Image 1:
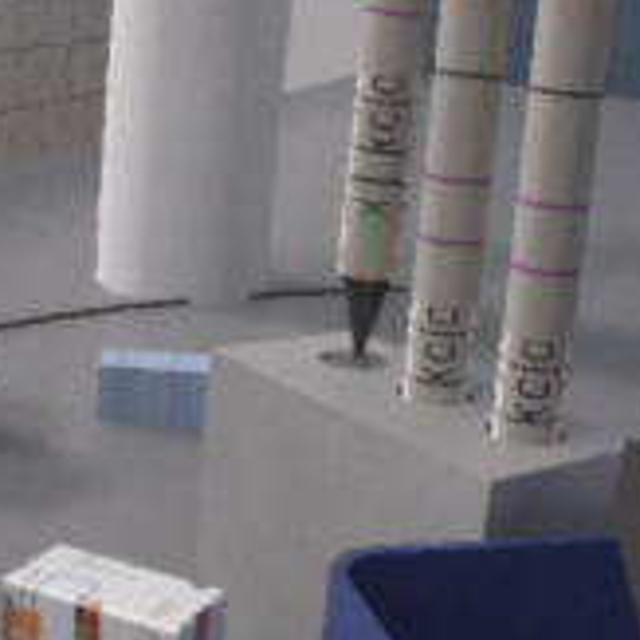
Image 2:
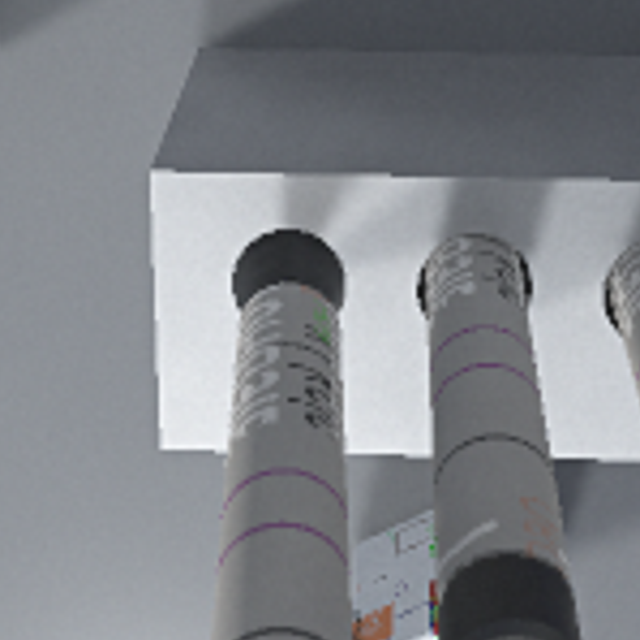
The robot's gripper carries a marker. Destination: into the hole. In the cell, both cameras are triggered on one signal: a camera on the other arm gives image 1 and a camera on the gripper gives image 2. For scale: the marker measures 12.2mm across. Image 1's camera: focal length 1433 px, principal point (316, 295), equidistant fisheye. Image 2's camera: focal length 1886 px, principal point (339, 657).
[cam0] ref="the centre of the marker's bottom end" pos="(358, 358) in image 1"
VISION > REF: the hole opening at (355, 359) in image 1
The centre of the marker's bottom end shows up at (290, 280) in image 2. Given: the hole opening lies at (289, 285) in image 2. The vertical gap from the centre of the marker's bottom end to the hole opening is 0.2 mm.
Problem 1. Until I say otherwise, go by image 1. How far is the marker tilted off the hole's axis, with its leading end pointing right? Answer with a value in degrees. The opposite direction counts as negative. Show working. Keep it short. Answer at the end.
Leading end at (358, 358)
50 mm back along its center line: (387, 106)
If it were straight, that would be at (381, 104)
The difference has a component of 5.8 px right
At about 5.27 px/mm, that's 5.8 / 5.27 = 1.1 mm
Its rear end leans asin(1.1 / 50) = 1° that way, so its leading end points left
=> -1
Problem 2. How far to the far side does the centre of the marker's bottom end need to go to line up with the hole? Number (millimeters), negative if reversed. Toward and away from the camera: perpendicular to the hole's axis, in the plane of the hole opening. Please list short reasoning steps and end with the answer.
Image 1: leading end at (358, 358), hole at (355, 359)
Image 2: leading end at (290, 280), hole at (289, 285)
Let g be the gap along the axis, d the offset away from image 1's camera, and s the offset to the right in image 1
s ≈ 0.6 mm
In image 1 it looks 0.2 mm out along the axis: 0.96 g + 0.28 d = 0.2
In image 2 it looks 0.1 mm across the axis (right is positive): -0.84 d + 0.54 s = 0.1
Solving: g = 0.1 mm, d = 0.3 mm
=> -0.3
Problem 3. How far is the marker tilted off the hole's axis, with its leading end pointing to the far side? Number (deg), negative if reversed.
+2
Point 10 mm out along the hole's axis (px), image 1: (359, 310)
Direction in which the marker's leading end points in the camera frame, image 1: [-0.10, 0.96, 0.27]
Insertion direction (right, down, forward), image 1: [-0.08, 0.97, 0.24]
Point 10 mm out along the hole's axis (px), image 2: (285, 313)
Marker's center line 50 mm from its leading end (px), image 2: (286, 448)
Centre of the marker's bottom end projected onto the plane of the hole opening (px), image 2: (290, 280)
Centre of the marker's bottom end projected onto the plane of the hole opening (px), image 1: (357, 359)
